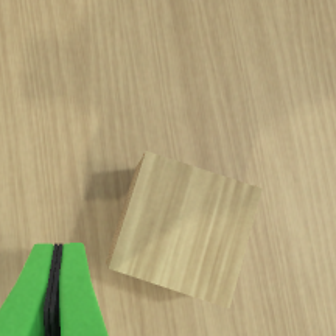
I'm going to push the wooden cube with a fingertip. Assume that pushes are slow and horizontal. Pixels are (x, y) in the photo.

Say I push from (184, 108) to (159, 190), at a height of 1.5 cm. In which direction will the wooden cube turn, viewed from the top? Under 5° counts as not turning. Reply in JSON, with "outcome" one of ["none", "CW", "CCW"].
{"outcome": "CCW"}

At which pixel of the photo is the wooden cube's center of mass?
(176, 229)

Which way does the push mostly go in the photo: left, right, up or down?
down
